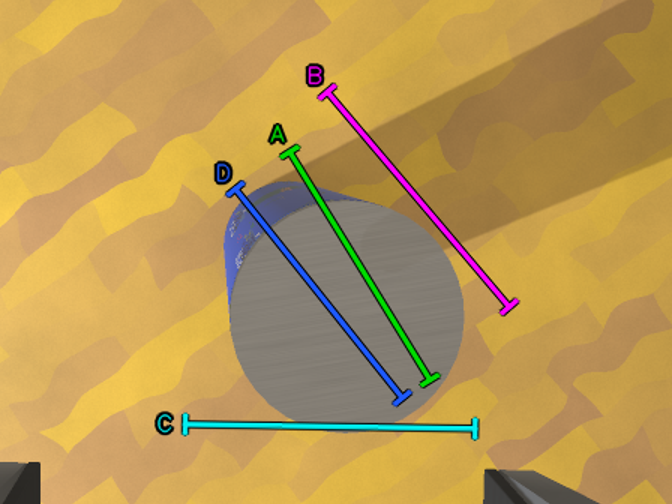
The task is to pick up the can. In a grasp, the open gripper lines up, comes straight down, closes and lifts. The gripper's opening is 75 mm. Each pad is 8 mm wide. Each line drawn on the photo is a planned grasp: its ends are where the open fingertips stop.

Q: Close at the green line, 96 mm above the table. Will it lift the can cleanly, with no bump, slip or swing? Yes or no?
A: Yes
